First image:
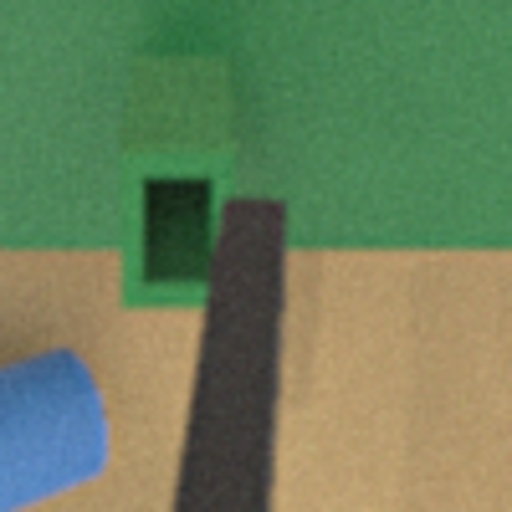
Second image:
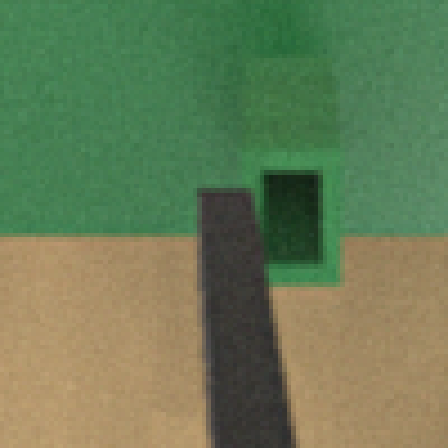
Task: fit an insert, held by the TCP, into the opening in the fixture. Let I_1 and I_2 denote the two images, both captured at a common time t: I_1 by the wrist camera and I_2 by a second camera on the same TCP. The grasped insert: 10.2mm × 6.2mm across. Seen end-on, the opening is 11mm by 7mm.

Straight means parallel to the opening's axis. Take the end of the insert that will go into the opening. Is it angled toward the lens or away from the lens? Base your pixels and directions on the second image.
Away from the lens

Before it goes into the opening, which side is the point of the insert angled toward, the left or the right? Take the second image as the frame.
It's angled toward the left.

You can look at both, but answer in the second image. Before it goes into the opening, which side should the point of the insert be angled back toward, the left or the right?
It should be angled back toward the right.

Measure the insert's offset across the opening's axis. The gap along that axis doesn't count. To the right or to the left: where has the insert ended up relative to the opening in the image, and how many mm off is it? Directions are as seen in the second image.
To the left, 7.6 mm

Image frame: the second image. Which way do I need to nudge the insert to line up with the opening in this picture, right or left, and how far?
Right, 7.6 mm

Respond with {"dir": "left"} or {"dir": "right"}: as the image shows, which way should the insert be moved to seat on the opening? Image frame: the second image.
{"dir": "right"}
